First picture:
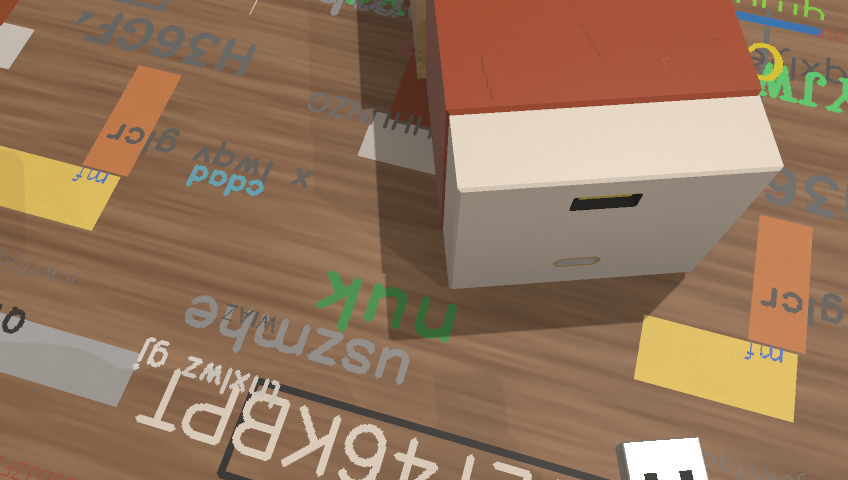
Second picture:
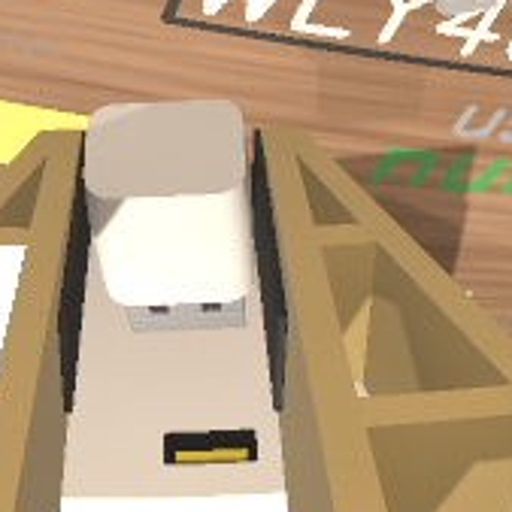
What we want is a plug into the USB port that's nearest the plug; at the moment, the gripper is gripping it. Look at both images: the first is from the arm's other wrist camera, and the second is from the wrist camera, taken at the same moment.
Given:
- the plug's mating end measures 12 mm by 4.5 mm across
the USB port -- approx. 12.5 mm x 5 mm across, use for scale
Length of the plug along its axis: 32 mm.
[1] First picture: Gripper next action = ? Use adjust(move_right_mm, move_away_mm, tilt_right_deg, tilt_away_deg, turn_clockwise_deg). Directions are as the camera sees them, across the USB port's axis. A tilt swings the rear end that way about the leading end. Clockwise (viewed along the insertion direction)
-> adjust(0.0, -0.1, 0, 0, 0)
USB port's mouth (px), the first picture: (605, 202)
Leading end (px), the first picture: (656, 441)
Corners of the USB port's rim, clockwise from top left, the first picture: (573, 198), (644, 193), (636, 206), (568, 211)
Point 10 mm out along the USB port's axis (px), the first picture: (616, 253)
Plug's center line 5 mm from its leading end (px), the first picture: (663, 475)
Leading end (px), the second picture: (188, 313)
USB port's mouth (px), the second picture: (210, 447)
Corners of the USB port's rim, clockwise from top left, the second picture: (163, 432), (256, 428), (257, 461), (163, 465)
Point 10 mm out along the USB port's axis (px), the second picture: (206, 421)
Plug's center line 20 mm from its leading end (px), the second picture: (174, 218)
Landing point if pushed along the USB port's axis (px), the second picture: (210, 446)
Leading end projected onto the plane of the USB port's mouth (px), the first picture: (605, 202)
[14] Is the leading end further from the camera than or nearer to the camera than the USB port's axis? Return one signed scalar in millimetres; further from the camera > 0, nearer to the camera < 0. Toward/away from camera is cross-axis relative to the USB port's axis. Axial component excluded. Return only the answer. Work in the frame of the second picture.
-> 0.1
